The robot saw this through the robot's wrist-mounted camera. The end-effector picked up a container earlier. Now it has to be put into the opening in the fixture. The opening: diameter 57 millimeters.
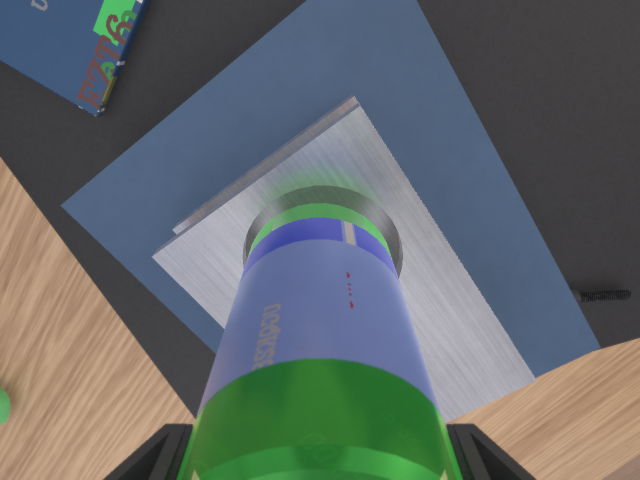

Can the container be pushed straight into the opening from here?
Yes. It's lined up and straight, so slide it straight in.

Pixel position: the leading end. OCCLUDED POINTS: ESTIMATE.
[319, 267]

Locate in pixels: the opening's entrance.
[322, 262]

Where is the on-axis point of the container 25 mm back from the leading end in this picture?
[319, 311]

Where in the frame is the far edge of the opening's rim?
[323, 327]

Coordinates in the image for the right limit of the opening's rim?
[402, 261]

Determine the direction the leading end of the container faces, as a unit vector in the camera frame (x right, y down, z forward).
[0.00, -0.45, 0.89]

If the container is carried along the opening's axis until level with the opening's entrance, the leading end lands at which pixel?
[319, 255]
